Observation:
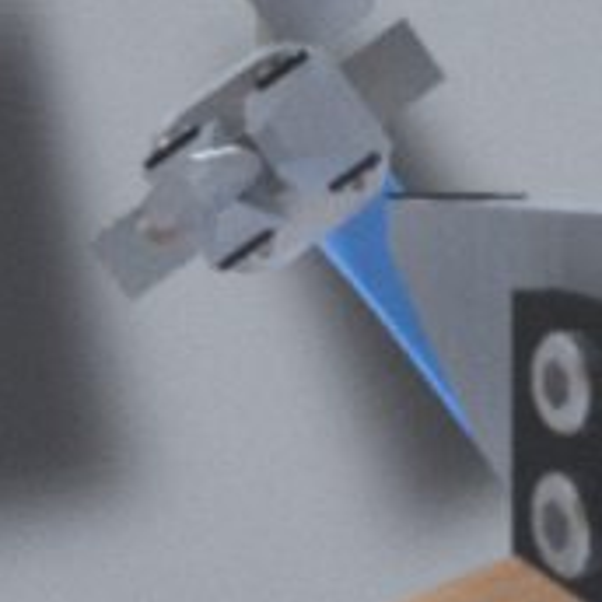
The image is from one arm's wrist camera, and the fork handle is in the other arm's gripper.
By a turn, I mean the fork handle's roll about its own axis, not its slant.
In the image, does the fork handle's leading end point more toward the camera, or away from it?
toward
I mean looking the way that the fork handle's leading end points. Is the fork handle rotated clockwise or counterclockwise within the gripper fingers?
clockwise
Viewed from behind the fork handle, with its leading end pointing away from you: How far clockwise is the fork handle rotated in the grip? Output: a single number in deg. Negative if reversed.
17
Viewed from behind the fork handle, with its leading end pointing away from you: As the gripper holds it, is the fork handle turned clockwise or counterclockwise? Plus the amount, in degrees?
17° clockwise
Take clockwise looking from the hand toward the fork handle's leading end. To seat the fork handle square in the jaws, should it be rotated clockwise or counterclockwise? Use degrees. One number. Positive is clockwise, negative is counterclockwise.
-17
